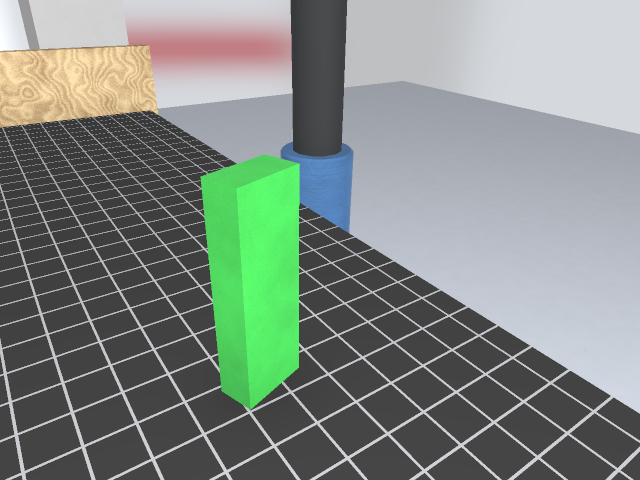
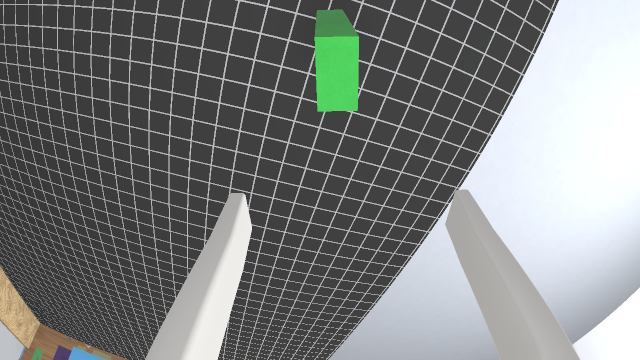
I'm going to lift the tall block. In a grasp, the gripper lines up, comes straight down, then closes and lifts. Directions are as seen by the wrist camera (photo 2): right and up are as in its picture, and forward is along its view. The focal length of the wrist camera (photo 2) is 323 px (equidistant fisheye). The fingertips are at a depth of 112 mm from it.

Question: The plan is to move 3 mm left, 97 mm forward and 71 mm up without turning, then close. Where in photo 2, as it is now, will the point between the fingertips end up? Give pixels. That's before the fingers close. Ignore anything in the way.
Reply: (332, 90)

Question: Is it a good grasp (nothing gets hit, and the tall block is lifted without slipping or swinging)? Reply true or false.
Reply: true

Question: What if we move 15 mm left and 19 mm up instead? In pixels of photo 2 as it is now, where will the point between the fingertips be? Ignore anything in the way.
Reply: (307, 156)

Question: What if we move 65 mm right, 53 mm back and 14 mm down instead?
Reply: (607, 276)

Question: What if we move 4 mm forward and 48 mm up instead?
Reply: (350, 79)

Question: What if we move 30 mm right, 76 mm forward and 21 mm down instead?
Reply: (388, 234)
